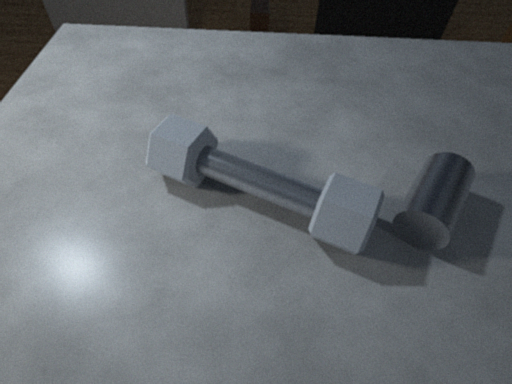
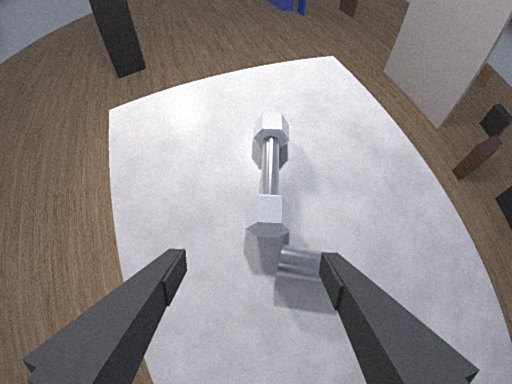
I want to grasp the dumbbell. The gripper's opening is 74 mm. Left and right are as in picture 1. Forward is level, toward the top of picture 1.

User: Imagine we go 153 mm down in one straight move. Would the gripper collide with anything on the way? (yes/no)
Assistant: no
